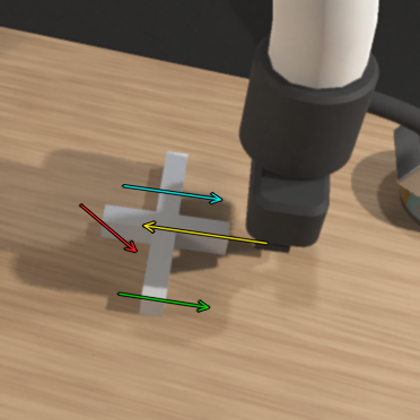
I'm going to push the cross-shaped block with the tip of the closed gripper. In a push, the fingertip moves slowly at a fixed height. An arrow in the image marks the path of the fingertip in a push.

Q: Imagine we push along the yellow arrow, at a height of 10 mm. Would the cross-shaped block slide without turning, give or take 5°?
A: Yes
